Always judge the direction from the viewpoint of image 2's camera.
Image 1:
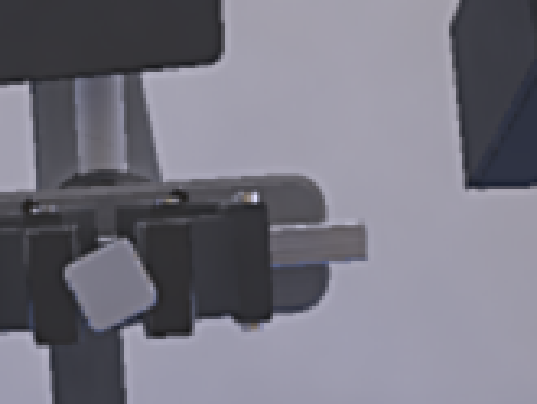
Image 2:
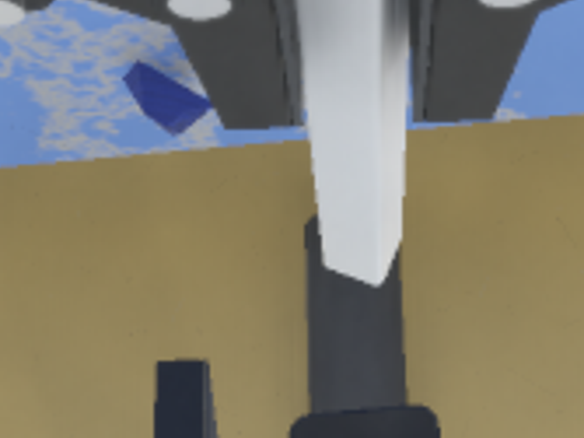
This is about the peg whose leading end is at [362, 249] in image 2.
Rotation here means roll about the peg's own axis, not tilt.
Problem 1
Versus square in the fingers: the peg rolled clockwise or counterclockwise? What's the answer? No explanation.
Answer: clockwise
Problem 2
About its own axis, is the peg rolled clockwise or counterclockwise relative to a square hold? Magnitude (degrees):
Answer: clockwise, 23°
